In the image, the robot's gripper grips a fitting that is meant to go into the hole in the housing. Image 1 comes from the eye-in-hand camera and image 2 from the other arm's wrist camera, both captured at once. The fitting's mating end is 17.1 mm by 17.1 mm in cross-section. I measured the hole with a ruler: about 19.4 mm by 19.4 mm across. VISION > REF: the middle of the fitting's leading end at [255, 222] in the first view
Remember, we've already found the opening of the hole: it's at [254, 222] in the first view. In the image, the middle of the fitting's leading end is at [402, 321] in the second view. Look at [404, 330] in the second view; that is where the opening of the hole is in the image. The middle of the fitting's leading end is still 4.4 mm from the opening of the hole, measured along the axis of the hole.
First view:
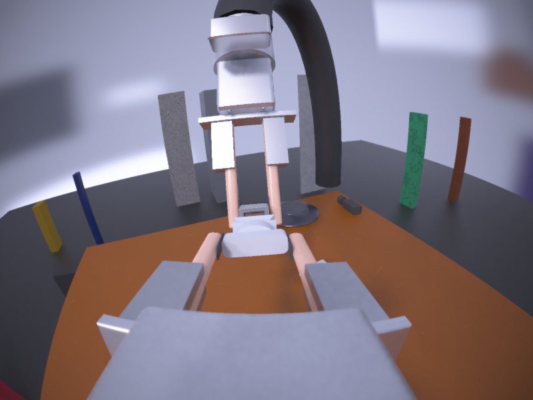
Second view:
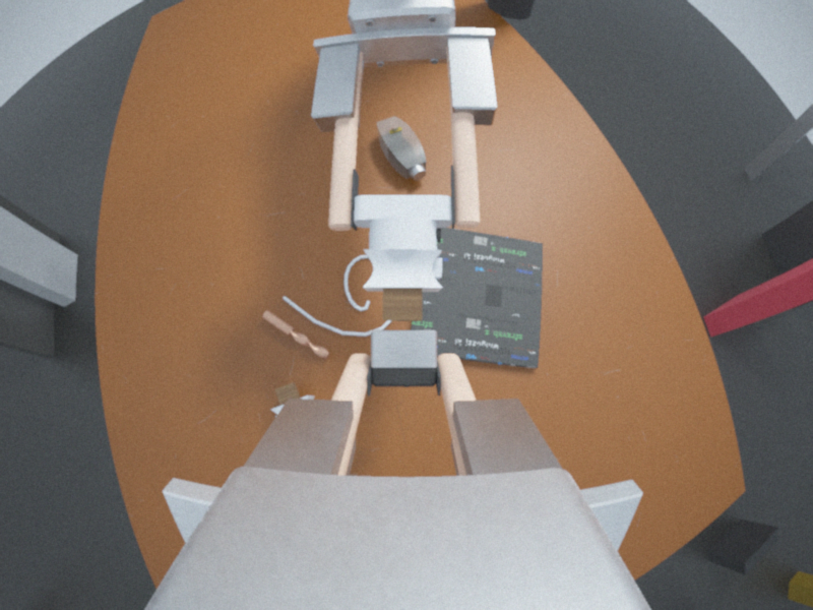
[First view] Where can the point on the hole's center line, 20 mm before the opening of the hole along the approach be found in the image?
[254, 229]

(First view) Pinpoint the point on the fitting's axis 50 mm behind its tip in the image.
[255, 242]

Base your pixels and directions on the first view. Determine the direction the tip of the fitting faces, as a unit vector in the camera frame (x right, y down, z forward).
[-0.04, -0.19, 0.98]

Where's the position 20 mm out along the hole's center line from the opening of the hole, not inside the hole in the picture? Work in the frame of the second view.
[404, 287]

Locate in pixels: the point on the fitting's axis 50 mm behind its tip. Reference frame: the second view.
[403, 214]

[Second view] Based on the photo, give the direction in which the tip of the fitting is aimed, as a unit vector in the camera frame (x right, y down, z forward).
[0.00, 1.00, -0.05]

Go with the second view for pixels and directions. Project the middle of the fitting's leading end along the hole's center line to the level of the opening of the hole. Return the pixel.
[402, 330]

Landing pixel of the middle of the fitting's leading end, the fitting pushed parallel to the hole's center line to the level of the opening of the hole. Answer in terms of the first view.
[255, 221]

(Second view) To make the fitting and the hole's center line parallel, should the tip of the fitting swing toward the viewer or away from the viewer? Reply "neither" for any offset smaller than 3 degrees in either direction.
neither

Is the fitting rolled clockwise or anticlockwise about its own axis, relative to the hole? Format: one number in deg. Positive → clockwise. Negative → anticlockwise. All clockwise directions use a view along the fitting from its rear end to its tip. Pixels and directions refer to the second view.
0

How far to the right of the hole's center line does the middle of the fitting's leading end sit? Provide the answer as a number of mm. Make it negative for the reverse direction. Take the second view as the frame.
-0.7

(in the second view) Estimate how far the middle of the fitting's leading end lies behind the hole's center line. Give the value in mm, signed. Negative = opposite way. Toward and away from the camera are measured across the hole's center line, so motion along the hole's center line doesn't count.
-1.0
